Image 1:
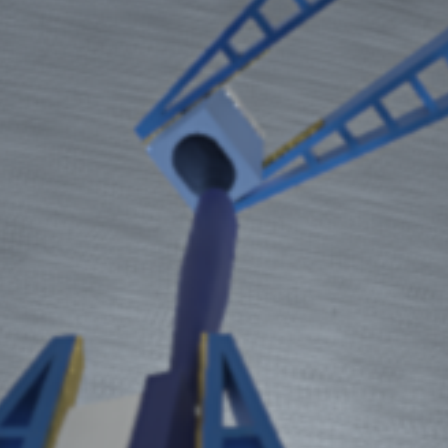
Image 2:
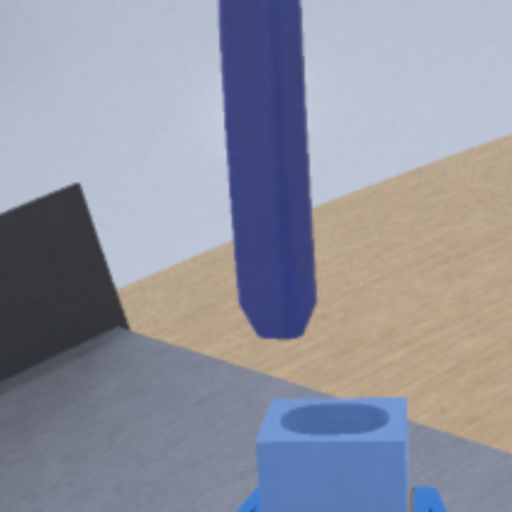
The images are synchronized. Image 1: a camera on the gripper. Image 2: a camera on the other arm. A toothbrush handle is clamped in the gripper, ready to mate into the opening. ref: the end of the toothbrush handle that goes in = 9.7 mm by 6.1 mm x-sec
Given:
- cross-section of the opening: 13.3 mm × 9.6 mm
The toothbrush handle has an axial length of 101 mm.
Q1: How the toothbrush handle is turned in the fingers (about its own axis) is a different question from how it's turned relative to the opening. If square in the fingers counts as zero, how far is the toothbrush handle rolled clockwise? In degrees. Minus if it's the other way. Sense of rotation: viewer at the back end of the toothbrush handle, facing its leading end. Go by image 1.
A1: -14
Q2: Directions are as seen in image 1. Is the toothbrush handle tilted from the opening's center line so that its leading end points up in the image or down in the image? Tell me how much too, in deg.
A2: up, 2°
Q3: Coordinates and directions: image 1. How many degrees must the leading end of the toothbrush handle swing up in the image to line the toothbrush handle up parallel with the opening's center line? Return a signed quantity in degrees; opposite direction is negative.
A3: -2
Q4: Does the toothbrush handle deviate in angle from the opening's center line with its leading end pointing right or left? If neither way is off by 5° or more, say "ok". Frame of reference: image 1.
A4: ok
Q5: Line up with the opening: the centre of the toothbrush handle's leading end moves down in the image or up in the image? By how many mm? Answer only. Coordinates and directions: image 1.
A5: up, 4.9 mm
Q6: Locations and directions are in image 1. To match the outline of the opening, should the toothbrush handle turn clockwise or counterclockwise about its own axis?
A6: counterclockwise
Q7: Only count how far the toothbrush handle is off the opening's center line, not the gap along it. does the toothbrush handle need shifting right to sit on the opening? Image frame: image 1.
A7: no
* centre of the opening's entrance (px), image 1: (203, 166)
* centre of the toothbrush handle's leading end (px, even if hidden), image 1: (219, 208)
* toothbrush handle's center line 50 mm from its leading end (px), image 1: (197, 321)
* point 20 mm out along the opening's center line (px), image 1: (195, 194)
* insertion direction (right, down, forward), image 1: [0.05, -0.34, 0.94]
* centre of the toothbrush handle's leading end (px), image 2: (280, 334)
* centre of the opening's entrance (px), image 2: (334, 418)
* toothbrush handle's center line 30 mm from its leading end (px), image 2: (263, 77)
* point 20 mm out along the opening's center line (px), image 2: (327, 255)
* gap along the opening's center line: 10.6 mm
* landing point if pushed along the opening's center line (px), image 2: (285, 418)
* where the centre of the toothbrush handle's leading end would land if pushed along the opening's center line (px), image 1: (222, 193)
